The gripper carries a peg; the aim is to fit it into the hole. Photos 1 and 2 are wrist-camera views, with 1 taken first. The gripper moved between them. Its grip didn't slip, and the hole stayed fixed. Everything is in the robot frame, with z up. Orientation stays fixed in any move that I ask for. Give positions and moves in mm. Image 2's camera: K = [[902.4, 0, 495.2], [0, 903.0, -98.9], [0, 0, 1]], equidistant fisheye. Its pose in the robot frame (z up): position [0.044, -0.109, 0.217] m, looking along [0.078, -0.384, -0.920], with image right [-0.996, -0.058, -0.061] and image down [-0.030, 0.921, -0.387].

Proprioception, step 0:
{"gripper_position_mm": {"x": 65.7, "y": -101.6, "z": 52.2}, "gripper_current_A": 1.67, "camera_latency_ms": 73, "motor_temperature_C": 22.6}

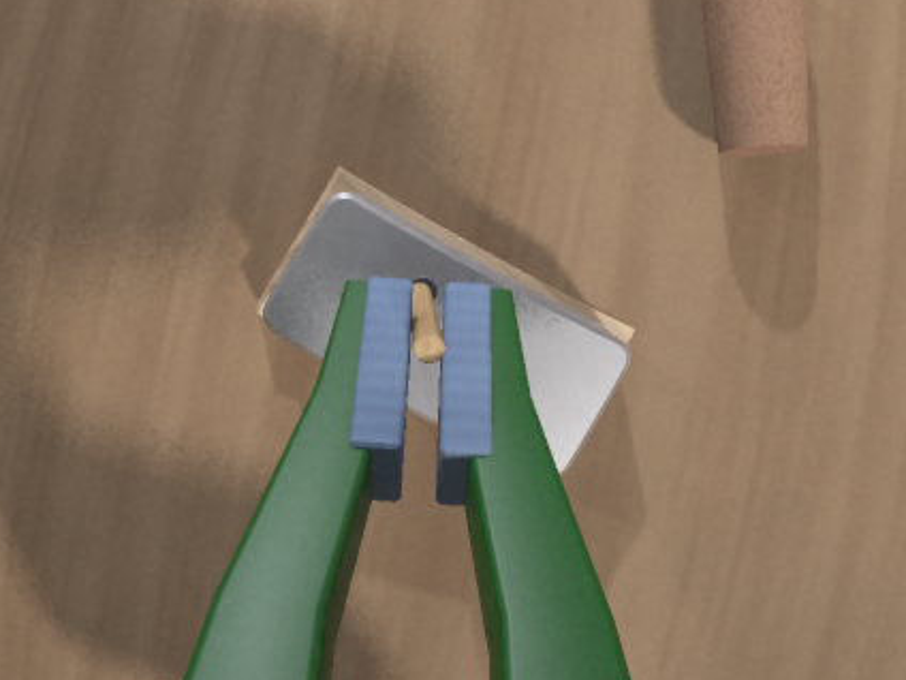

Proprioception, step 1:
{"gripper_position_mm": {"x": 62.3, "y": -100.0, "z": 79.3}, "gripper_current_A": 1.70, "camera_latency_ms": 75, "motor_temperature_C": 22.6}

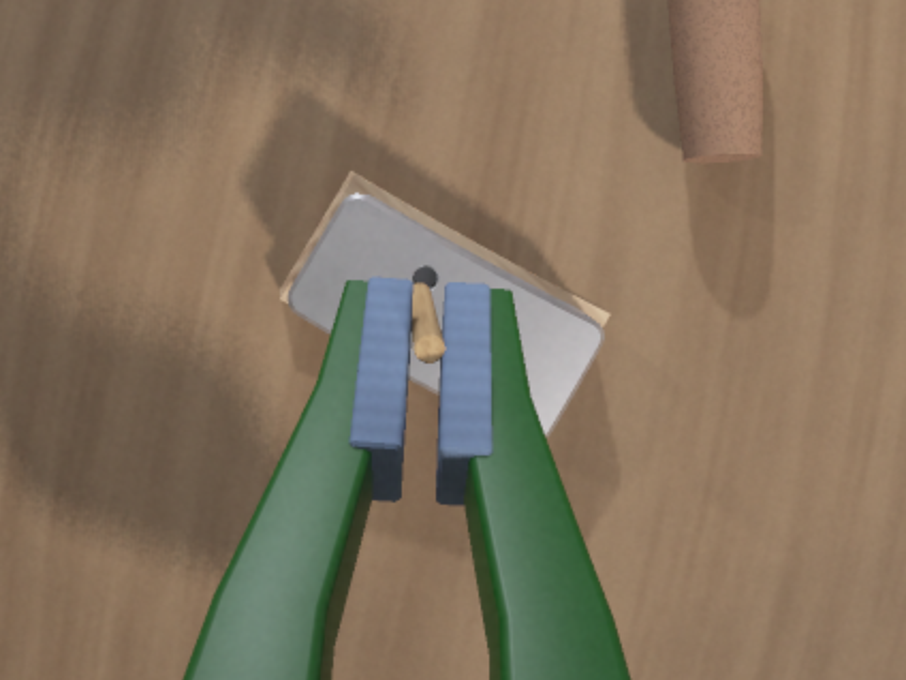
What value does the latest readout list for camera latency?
75 ms
